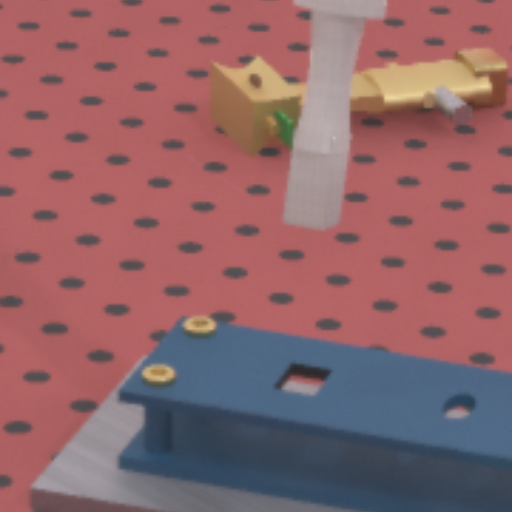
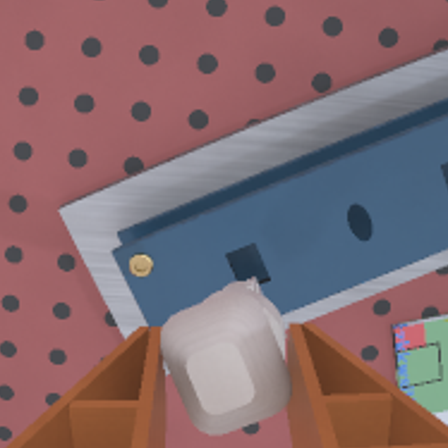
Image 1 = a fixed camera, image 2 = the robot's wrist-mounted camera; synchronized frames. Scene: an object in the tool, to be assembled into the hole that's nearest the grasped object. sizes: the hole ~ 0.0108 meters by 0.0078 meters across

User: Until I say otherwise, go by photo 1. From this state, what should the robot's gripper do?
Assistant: Swing the object's tail end 6.0° to the left and 16.4° nearer to the camera, pivoting on its leading end. Move the object 0.7 mm to the left and 3.2 mm nearer to the camera. Then guide it straight in.

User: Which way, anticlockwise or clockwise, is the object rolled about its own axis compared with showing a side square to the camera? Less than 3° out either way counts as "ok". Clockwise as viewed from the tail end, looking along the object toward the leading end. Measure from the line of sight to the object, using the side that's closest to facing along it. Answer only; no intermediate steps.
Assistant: Clockwise

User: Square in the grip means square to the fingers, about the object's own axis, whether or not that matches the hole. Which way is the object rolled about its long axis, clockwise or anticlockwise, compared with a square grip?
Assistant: Anticlockwise
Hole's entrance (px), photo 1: (303, 378)
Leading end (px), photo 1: (310, 223)
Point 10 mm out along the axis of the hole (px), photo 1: (304, 329)
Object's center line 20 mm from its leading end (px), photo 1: (325, 113)
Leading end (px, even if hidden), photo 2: (248, 305)
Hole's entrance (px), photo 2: (248, 267)
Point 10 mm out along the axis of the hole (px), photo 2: (250, 282)
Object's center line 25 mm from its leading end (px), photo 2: (241, 323)
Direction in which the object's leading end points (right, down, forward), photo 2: [0.10, -0.09, 0.99]
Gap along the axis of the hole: 29.4 mm
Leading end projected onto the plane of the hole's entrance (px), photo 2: (241, 256)
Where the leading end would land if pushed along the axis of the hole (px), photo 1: (306, 370)
